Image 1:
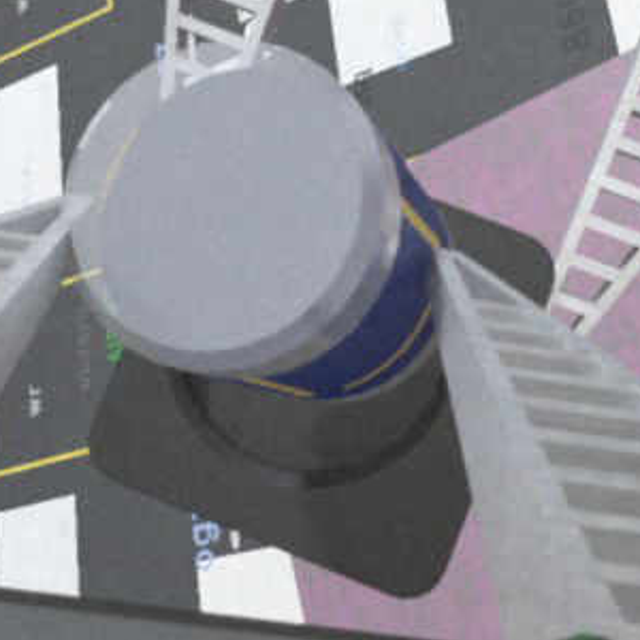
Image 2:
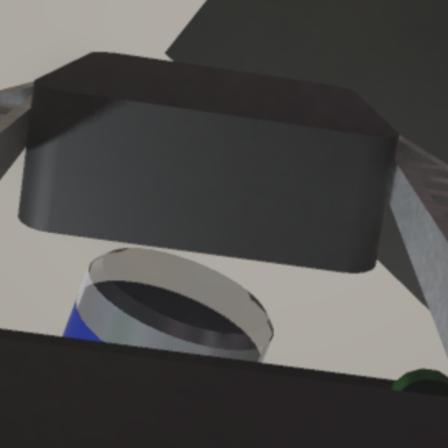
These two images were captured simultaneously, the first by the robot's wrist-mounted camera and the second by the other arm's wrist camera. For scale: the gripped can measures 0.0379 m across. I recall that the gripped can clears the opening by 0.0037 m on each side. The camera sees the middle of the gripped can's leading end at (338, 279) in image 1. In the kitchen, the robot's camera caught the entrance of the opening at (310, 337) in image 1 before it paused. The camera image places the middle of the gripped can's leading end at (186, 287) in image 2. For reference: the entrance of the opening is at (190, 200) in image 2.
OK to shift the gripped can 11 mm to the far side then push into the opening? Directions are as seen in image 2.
Not yet. Swing the gripped can's back end 13° right and 3° to the far side, pivoting on its leading end. Then make that move, and guide it straight in.
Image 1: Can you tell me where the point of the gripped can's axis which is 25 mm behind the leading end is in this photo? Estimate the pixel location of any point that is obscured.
(293, 249)
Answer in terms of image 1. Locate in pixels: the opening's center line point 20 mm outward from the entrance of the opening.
(298, 339)
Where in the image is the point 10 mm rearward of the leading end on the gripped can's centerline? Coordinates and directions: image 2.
(168, 334)
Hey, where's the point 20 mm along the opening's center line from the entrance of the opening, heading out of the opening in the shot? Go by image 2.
(177, 293)
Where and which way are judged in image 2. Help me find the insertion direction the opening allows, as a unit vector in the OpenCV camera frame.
[0.15, -0.98, -0.12]
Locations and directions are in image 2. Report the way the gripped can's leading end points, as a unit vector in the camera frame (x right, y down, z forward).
[0.36, -0.93, -0.06]
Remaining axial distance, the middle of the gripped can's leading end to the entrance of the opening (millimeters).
14 mm
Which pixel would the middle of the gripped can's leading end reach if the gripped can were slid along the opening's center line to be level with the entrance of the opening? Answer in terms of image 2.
(196, 217)
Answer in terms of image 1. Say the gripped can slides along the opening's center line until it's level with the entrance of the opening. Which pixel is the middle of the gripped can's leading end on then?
(343, 282)
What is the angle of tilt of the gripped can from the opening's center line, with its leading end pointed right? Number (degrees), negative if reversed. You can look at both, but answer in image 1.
11
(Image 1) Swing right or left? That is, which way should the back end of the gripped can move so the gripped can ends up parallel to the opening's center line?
Right
